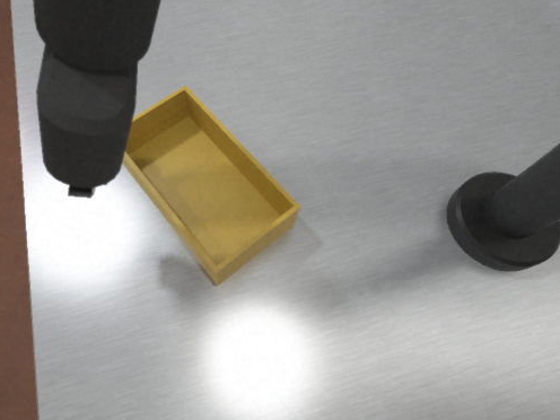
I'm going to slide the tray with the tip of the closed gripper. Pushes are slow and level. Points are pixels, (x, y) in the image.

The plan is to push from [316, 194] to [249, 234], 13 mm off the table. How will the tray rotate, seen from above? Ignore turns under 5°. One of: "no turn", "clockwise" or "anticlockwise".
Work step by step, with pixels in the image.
In the image, it goes mostly left.
The center of mass is at [201, 183].
The push's line passes below the center of mass.
Pushing left, below the center of mass, turns it clockwise.
Answer: clockwise
